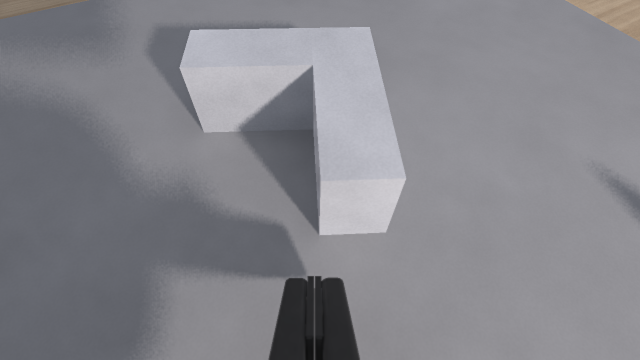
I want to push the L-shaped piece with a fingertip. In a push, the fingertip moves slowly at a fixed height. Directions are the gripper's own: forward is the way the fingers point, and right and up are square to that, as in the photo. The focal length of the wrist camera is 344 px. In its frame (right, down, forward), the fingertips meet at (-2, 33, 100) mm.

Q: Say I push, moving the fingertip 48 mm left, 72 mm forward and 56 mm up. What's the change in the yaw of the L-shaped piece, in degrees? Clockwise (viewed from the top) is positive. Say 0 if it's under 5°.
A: 18

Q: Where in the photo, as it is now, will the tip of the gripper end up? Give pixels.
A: (207, 84)

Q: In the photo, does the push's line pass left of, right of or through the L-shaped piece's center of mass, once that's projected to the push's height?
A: Left of it
